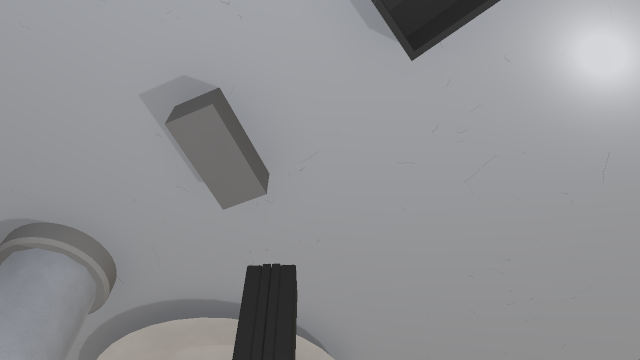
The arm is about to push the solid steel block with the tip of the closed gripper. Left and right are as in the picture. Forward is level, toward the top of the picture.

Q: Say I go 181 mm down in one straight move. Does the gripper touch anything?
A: No.
